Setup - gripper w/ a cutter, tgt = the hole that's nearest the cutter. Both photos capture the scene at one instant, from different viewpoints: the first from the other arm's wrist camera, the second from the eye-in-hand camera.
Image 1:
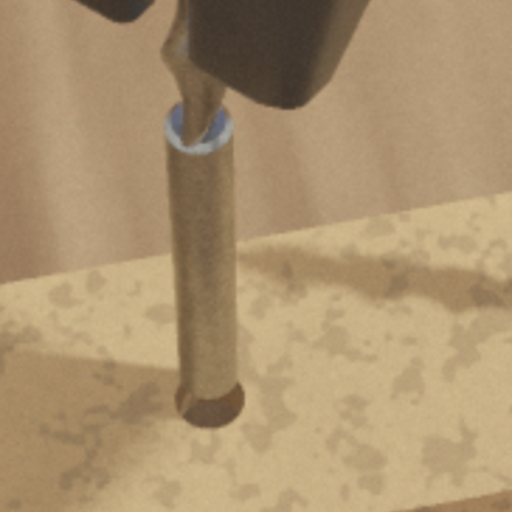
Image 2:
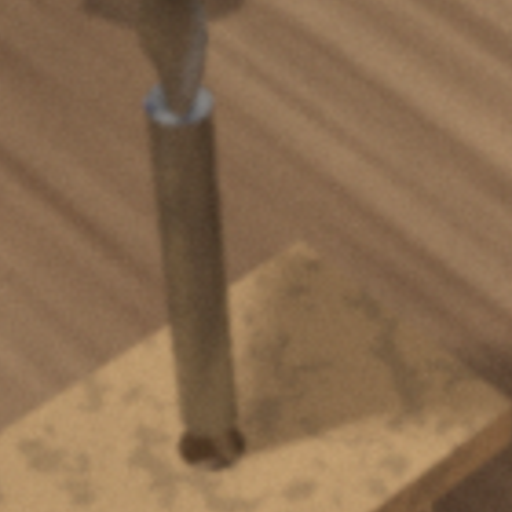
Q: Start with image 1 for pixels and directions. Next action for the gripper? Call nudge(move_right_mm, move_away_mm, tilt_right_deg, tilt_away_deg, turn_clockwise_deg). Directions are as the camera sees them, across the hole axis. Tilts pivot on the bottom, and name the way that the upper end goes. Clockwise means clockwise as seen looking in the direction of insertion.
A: nudge(0.0, 0.0, 0, 0, 0)
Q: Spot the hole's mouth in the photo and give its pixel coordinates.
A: [209, 398]
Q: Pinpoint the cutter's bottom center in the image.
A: [208, 376]
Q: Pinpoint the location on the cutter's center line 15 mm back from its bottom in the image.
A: [203, 242]
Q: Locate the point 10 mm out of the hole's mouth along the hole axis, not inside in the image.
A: [206, 314]
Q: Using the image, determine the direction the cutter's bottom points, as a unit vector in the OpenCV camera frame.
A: [0.00, 0.40, 0.91]
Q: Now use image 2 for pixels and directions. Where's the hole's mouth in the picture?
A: [211, 445]
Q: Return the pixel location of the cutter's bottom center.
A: [209, 418]
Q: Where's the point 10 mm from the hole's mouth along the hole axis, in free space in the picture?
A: [201, 342]
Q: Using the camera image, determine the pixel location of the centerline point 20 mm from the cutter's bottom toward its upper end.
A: [186, 187]
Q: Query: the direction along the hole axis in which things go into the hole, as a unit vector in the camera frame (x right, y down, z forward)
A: [-0.04, 0.59, 0.81]
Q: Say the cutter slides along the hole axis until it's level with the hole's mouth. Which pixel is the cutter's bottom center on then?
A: [211, 445]
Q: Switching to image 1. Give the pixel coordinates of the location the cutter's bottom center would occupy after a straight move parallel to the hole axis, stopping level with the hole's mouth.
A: [209, 398]
